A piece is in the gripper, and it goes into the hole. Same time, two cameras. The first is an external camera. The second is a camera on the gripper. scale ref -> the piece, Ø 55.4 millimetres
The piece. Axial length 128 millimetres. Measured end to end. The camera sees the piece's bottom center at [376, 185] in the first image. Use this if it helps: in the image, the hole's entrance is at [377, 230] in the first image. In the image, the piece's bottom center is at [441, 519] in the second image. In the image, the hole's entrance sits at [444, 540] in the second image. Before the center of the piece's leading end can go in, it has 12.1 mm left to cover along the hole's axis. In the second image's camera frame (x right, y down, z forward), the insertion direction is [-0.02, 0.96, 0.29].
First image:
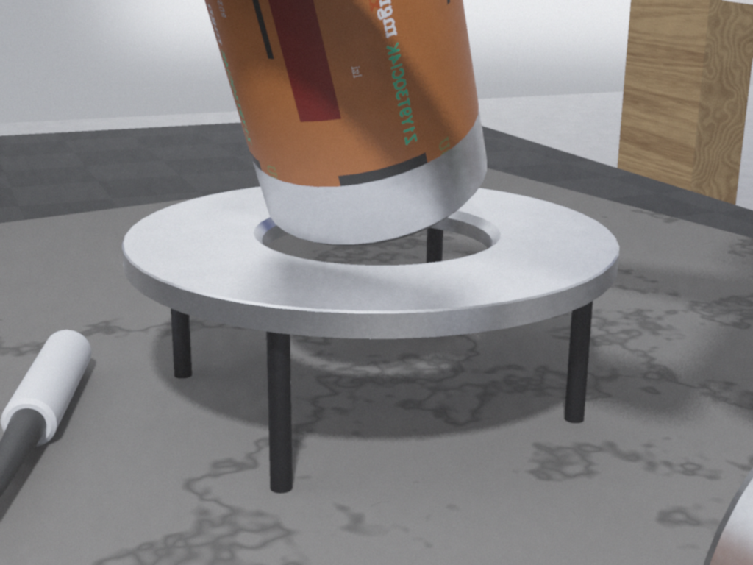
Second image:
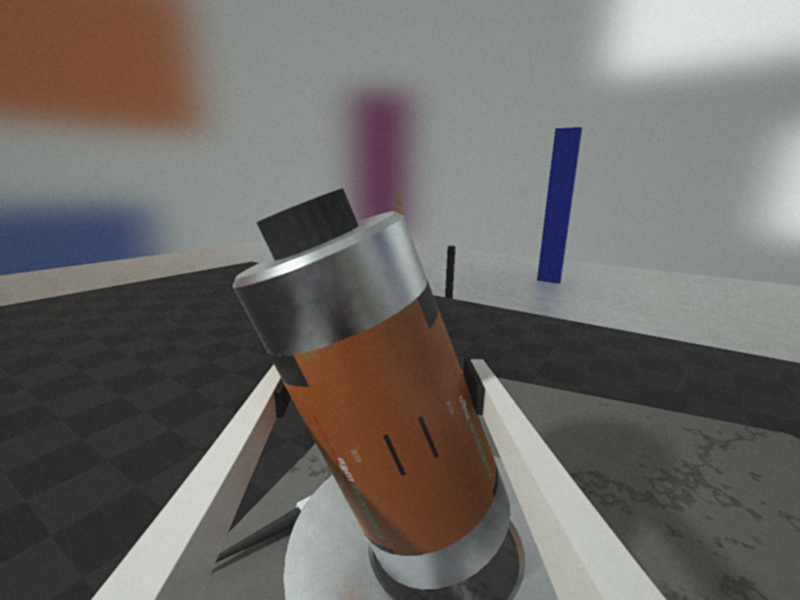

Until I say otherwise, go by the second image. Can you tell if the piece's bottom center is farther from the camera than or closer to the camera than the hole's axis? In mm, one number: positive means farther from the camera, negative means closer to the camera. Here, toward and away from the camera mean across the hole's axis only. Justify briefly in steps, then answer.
The second image: bottom at [441, 519], hole at [444, 540]
The first image: bottom at [376, 185], hole at [377, 230]
Let g be the gap along the axis, d the offset away from the second image's camera, and s the offset to the right in the second image
s ≈ -1.9 mm
In the second image it looks 6.9 mm out along the axis: 0.67 g + 0.75 d + 0.01 s = 6.9
In the first image it looks 11.1 mm out along the axis: 0.97 g + 0.17 d + 0.19 s = 11.1
Solving: g = 12.1 mm, d = -1.6 mm
So: -1.6
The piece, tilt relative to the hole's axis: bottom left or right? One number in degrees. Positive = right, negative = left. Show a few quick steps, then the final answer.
Bottom at [441, 519]
50 mm back along its center line: [395, 416]
If it were straight, that would be at [447, 407]
The difference has a component of 51.5 px left
At about 2.81 px/mm, that's 51.5 / 2.81 = 18.3 mm
Its back end leans asin(18.3 / 50) = 21° that way, so its bottom points right
So: +21
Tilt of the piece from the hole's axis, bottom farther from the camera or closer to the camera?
farther
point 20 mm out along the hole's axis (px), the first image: [377, 152]
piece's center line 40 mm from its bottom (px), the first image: [343, 35]
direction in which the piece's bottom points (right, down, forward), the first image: [0.19, 0.79, 0.58]
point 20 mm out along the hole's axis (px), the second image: [447, 500]
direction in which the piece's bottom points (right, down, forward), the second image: [0.36, 0.89, 0.28]
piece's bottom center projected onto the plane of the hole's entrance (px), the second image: [439, 542]
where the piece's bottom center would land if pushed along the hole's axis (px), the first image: [376, 232]
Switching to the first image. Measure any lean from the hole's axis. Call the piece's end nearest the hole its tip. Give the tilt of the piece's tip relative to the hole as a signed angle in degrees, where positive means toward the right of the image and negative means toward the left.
+11°
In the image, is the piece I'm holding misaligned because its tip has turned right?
Yes
